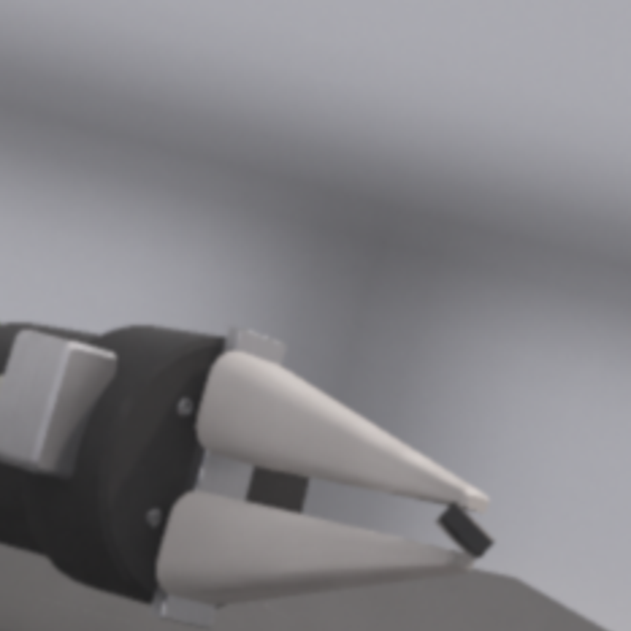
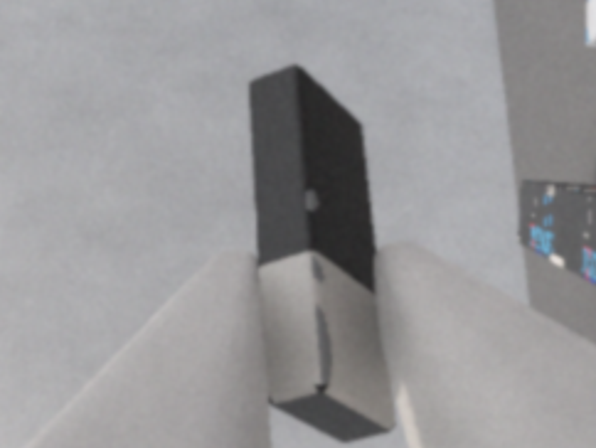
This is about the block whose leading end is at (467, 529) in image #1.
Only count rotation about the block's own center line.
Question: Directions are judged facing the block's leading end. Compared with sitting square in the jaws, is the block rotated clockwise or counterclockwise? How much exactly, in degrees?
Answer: clockwise, 30°

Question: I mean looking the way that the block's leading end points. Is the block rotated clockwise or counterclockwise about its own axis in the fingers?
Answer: counterclockwise

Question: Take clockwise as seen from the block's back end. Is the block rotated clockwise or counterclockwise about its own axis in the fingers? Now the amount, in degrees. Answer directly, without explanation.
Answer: counterclockwise, 30°

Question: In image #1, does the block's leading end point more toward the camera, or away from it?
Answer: toward
